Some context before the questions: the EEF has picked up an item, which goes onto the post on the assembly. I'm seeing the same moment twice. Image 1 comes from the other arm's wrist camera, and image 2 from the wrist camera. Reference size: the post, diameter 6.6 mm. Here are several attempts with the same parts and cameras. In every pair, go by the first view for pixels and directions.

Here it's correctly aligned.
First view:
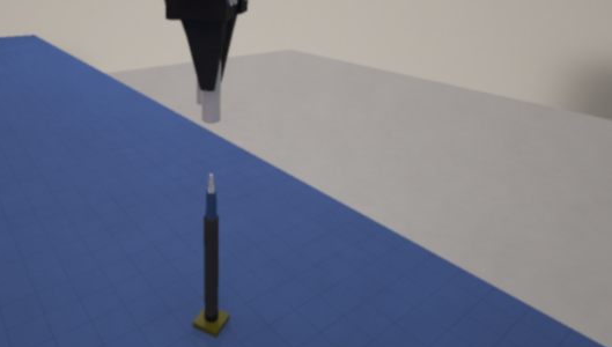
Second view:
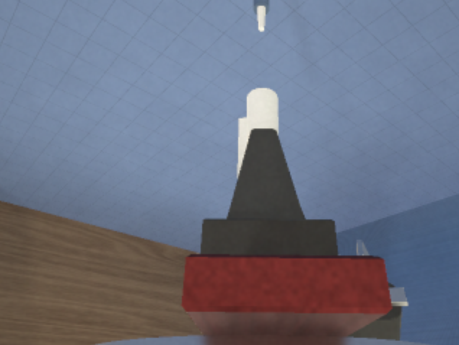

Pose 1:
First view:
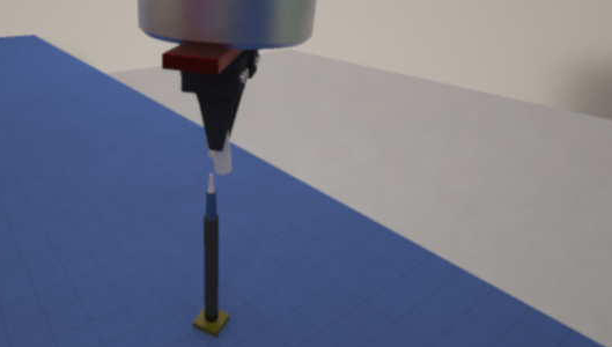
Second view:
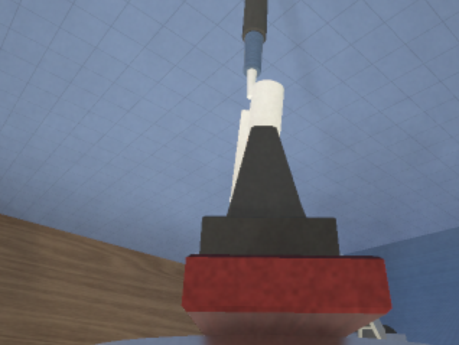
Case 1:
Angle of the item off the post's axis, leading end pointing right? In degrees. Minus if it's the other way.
6

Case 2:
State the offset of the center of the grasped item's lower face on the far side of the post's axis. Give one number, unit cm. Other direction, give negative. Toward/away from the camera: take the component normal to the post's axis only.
0.42

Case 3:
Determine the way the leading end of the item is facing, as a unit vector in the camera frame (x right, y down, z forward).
[0.08, 0.84, 0.54]

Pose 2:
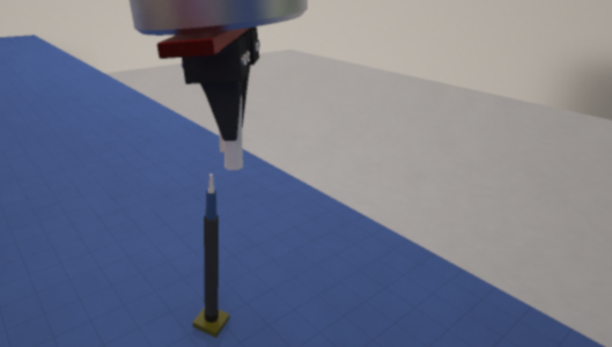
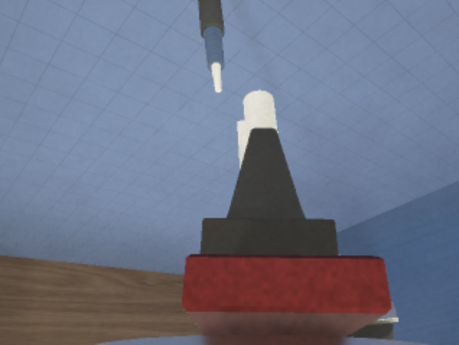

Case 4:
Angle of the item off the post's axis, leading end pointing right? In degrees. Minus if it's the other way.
2

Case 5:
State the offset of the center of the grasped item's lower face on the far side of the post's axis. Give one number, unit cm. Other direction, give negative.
-0.25

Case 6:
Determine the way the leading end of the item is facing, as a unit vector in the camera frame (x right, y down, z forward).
[0.03, 0.94, 0.34]

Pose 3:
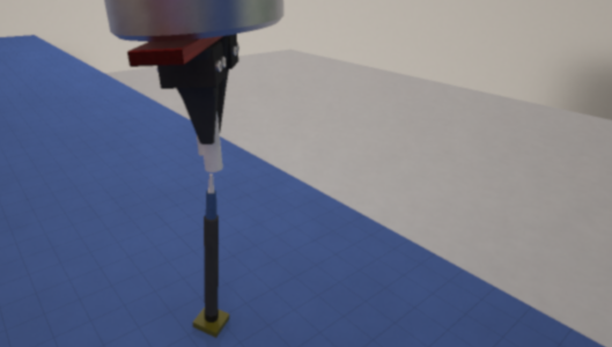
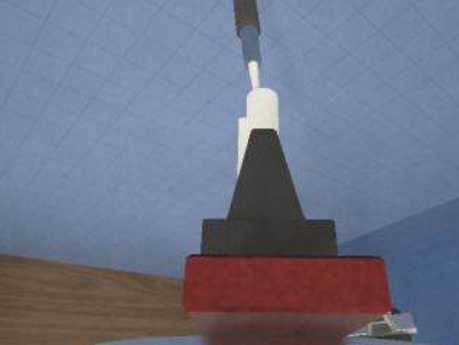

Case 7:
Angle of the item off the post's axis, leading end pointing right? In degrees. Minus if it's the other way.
6

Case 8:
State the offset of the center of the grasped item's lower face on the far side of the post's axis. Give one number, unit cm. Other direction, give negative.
-0.04

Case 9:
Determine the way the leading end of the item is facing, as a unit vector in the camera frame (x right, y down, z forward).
[0.09, 0.92, 0.39]

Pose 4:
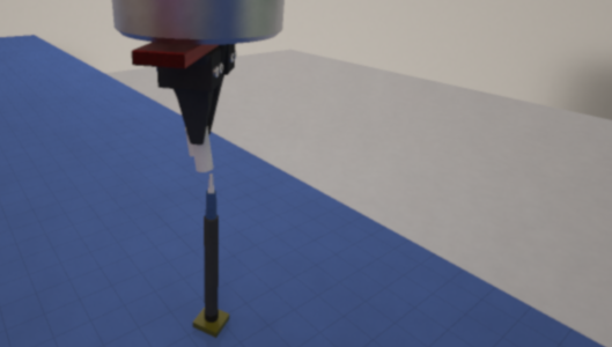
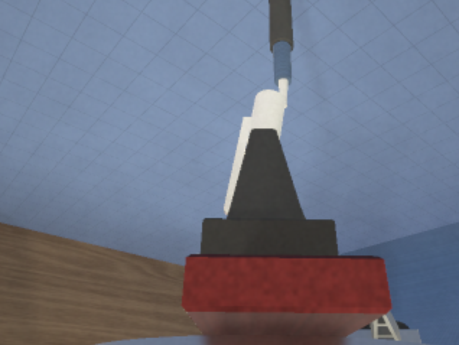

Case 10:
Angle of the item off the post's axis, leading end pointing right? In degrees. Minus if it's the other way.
8

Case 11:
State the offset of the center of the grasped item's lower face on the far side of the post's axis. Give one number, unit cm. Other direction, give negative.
0.53

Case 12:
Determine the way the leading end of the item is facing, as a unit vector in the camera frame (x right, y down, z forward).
[0.12, 0.93, 0.34]

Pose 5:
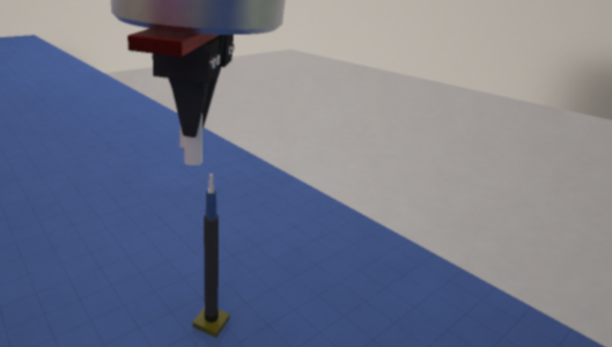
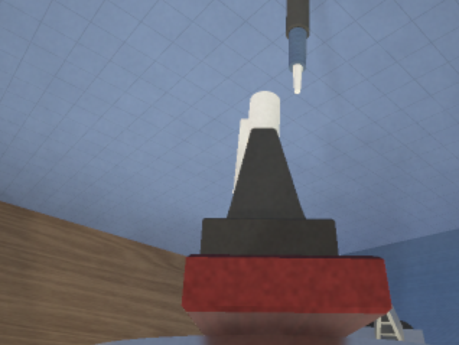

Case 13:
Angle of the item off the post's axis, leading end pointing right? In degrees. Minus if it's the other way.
-1

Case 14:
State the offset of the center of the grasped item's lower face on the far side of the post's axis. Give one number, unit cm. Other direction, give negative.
0.39

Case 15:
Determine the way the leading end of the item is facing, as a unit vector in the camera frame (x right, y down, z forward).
[-0.03, 0.94, 0.33]
